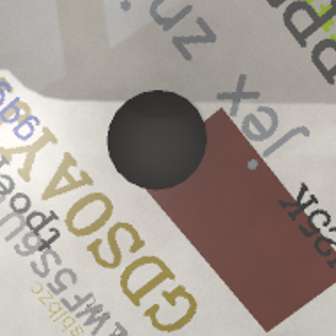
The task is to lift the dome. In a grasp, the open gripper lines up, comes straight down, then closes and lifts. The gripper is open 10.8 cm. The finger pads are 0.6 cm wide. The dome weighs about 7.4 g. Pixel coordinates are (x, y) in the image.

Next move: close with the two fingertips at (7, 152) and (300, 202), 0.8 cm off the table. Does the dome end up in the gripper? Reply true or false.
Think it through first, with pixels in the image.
Way in: clear.
The fingers overlap it by 0.8 cm from their tips.
They meet a corner or a slope.
That's too steep for friction to hold.
Answer: false
